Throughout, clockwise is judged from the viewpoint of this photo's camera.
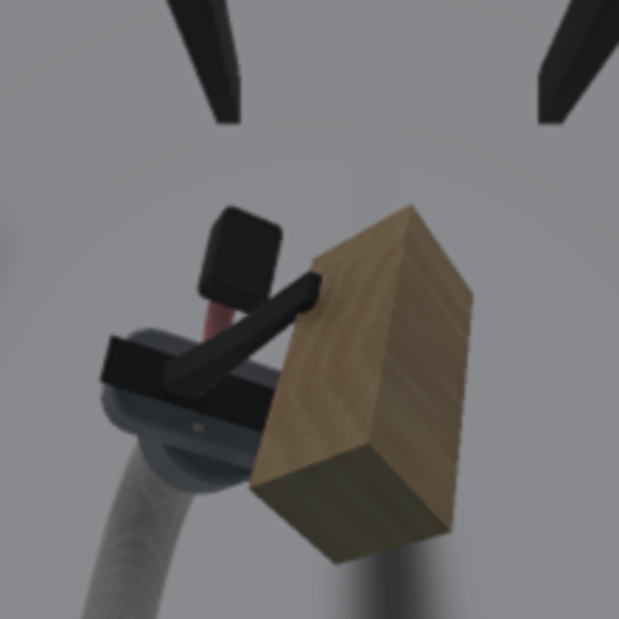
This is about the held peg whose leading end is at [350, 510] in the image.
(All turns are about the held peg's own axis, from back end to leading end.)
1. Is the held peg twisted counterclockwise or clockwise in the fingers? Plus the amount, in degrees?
clockwise, 25°

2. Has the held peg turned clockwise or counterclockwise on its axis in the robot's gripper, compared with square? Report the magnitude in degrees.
clockwise, 25°
